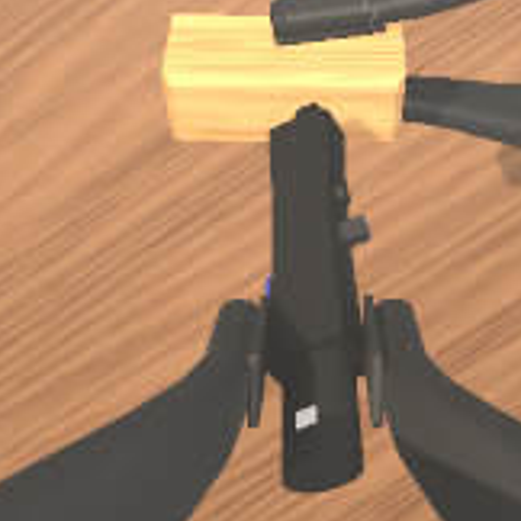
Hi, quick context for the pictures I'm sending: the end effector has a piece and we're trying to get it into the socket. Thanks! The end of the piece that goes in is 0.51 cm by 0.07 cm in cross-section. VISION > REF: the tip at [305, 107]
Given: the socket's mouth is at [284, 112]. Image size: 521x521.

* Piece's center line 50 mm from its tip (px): [317, 360]
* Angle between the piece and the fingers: 32°
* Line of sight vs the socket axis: 48°
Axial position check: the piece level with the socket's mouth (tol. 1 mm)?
Yes
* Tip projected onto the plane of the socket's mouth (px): [305, 105]
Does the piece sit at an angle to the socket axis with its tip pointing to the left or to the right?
Left
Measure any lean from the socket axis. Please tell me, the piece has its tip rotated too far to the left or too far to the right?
Too far to the left.
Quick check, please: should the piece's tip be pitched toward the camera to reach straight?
Yes
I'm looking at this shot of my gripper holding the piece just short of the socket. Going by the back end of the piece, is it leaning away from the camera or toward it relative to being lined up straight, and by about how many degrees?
Toward the camera, 10°
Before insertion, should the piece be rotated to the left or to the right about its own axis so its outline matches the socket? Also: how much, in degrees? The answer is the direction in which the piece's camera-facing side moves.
Hard to tell from this view: somewhere between 3° left and 36° right. A closer look or another angle would help.
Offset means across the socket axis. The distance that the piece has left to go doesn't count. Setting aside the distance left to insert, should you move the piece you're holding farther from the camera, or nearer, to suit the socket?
Farther
